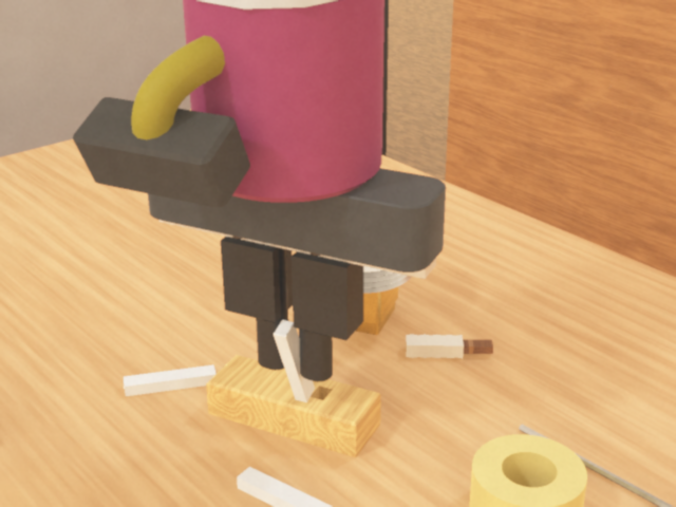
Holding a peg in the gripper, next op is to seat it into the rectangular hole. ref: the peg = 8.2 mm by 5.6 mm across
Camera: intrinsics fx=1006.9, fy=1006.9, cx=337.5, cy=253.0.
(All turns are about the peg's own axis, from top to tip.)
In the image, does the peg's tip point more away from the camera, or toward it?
Away
